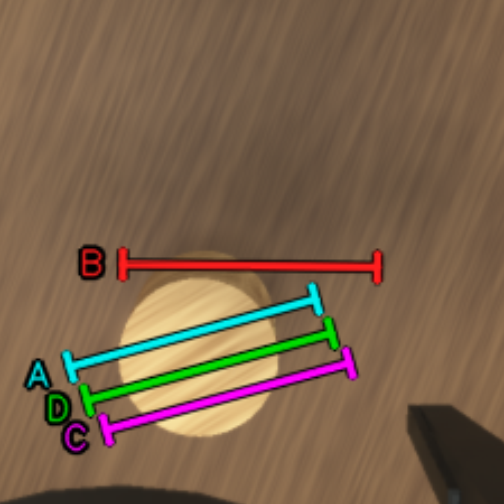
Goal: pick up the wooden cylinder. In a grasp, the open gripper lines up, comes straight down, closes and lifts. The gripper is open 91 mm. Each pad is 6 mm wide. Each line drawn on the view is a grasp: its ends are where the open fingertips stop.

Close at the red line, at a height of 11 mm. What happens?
A finger catches its edge, and pushes it aside.
